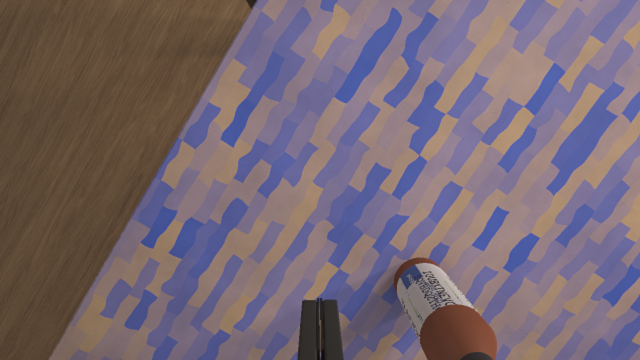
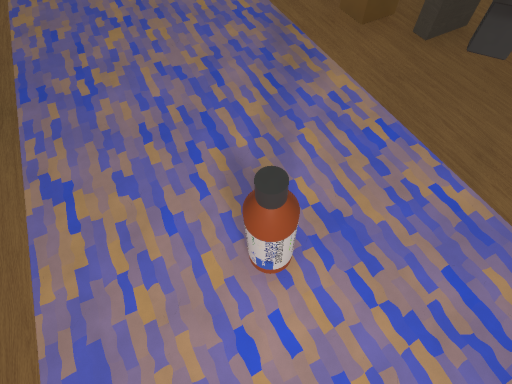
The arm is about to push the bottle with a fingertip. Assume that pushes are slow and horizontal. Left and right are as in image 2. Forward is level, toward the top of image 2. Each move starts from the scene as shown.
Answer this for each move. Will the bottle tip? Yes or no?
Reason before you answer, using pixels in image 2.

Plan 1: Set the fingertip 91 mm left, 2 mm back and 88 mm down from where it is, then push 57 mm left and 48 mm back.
Center of mass: (270, 229)
Path: (322, 148) to (259, 196)
The push is 146 mm up, and the edge of the base is 27 mm past the center of mass.
Tipping takes table friction over about 0.2, and most tables have more.
Answer: Yes

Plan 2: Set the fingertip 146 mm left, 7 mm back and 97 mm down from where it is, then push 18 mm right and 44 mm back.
Center of mass: (270, 229)
Path: (260, 160) to (283, 201)
The push is 137 mm up, and the edge of the base is 27 mm past the center of mass.
Tipping takes table friction over about 0.2, and most tables have more.
Answer: Yes
